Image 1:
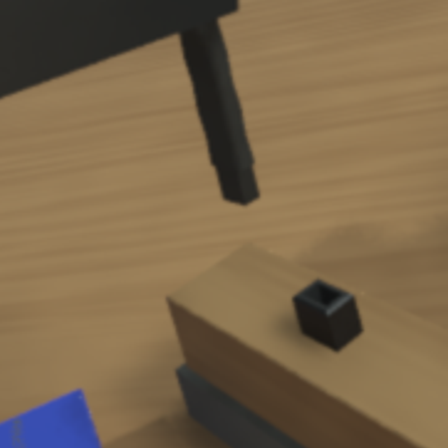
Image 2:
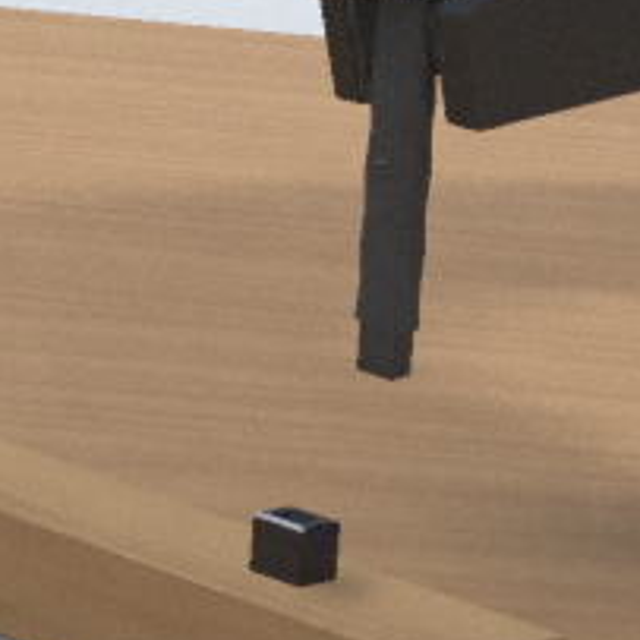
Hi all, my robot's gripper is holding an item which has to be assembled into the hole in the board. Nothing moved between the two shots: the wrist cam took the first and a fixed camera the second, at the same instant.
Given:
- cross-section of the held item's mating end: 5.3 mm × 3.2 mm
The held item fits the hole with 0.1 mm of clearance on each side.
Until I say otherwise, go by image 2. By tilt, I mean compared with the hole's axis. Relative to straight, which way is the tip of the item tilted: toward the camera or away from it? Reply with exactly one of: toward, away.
away

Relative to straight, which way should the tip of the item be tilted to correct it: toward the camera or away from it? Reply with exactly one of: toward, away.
toward

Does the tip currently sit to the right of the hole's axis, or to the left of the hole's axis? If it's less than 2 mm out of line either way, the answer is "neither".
Right

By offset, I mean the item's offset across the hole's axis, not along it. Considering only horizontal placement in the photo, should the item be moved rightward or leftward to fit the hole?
It should be moved leftward.

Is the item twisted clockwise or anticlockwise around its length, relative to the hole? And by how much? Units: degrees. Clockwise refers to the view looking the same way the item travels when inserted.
Hard to tell from this view: somewhere between 3° clockwise and 25° anticlockwise. I'd look again from closer, or from another side.

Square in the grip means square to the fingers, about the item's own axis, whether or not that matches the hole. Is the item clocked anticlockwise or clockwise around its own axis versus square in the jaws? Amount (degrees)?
Can't tell exactly from this view: somewhere between 7° clockwise and 21° anticlockwise. A closer look or another angle would help.

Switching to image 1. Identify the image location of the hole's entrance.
[321, 294]

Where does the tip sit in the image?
[241, 199]

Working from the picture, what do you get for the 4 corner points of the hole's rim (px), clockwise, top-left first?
[301, 294], [317, 282], [342, 294], [326, 306]

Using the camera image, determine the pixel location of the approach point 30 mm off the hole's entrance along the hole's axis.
[274, 119]

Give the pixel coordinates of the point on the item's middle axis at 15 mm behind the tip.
[218, 108]

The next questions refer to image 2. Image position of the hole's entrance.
[297, 516]

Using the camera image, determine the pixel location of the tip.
[383, 373]

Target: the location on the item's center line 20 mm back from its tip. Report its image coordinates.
[395, 202]

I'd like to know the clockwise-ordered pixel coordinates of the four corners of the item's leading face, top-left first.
[356, 369], [375, 364], [410, 376], [391, 381]

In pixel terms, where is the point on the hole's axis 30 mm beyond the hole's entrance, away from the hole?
[317, 258]

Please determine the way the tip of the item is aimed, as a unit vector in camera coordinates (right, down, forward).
[-0.09, 0.96, 0.27]

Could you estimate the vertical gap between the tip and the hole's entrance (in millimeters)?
17.7

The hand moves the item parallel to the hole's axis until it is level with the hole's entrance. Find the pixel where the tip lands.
[370, 523]

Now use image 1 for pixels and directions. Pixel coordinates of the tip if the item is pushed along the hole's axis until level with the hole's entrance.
[269, 297]

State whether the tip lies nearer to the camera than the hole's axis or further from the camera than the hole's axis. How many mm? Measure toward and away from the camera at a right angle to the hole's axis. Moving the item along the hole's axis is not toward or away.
2.6 mm further

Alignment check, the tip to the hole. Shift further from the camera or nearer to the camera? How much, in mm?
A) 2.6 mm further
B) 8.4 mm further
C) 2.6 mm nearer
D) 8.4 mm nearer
C

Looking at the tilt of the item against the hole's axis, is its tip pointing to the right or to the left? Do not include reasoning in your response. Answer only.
Left

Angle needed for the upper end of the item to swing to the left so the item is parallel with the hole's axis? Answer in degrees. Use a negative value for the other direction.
2
